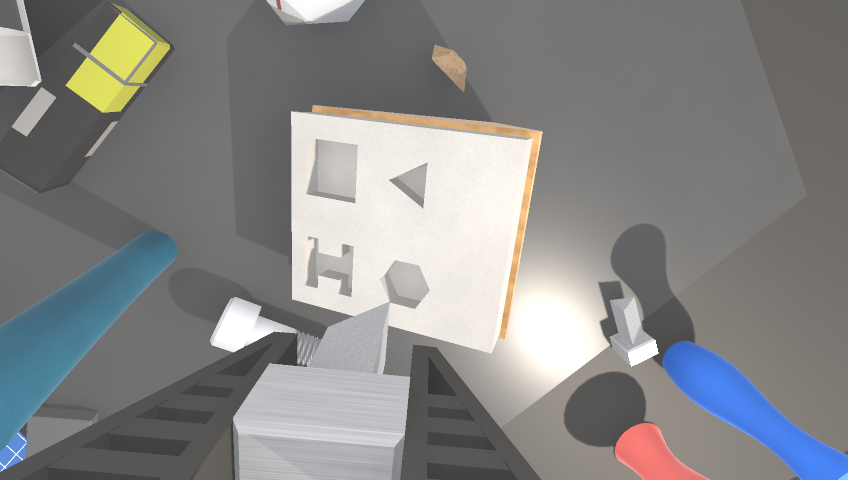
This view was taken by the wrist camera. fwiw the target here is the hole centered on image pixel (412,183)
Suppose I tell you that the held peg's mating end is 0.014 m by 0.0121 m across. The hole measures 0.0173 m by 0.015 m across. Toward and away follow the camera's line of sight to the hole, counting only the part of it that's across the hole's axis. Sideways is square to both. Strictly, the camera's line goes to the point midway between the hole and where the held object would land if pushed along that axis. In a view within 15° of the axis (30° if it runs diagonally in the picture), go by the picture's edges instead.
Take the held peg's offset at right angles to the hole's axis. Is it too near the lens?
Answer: Yes
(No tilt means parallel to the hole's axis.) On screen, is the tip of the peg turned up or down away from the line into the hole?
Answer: up
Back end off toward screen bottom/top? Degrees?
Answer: Toward screen bottom, 11°
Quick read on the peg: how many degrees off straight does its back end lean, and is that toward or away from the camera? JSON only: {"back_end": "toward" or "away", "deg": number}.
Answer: {"back_end": "toward", "deg": 16}
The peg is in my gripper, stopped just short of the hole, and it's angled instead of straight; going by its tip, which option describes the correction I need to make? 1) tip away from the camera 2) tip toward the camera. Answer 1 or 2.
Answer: 2
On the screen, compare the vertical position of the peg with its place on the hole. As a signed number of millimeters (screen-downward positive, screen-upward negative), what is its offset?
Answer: +27 mm
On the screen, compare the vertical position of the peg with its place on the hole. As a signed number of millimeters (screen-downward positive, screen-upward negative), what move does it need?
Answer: -27 mm
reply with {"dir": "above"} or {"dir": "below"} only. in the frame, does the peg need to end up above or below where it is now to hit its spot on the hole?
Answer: {"dir": "above"}
